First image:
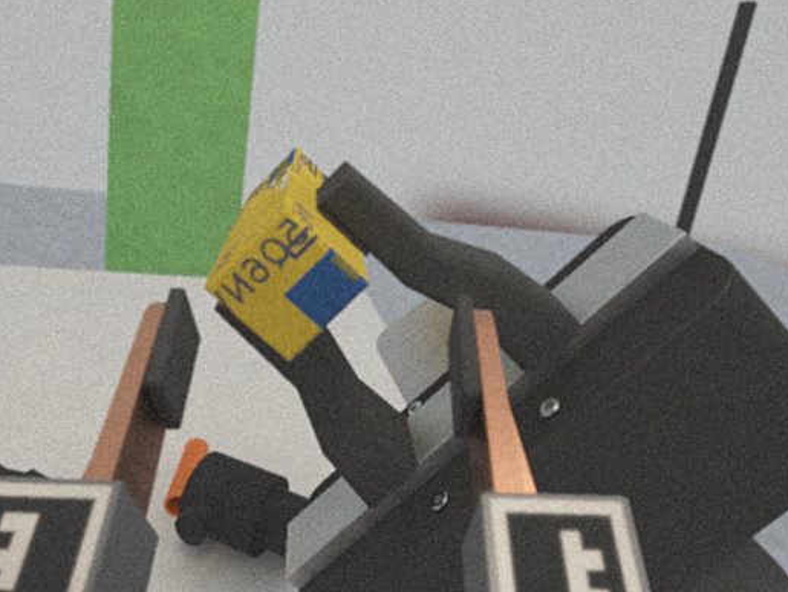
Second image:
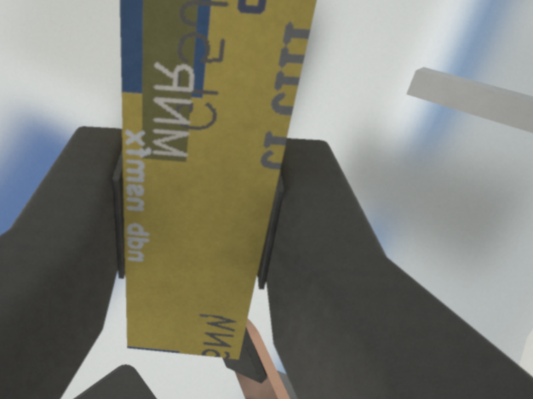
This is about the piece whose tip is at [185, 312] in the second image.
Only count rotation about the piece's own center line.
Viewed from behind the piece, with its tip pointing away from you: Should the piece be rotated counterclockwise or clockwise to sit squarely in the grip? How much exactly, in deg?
0°
